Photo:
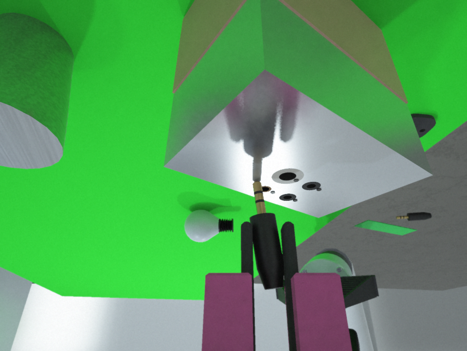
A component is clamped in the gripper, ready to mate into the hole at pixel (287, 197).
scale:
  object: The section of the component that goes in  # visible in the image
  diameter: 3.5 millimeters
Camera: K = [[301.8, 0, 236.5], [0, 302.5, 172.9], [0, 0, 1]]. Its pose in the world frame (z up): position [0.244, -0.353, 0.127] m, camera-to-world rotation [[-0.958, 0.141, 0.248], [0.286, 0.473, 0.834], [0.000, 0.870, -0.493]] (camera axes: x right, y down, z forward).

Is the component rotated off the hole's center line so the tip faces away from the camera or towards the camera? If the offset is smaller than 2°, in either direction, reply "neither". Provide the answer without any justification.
Towards
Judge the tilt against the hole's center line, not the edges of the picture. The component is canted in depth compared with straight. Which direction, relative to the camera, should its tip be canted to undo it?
Away from the camera
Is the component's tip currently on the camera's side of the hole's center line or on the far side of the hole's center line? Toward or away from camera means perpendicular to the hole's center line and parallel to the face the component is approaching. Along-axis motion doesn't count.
Camera's side
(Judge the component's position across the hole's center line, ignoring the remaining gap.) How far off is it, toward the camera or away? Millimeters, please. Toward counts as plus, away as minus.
+16 mm
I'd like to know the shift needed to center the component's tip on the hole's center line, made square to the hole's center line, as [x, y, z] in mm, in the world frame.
[-9.6, 18.1, 0.0]
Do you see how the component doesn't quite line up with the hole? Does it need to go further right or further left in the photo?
It needs to go further right.
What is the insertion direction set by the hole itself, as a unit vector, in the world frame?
[0.00, 0.00, -1.00]
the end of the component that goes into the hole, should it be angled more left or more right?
right
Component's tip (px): [256, 182]
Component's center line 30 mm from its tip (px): [269, 260]
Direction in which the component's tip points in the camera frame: [-0.12, -0.91, 0.40]
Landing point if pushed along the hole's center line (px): [256, 181]
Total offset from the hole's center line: 20 mm
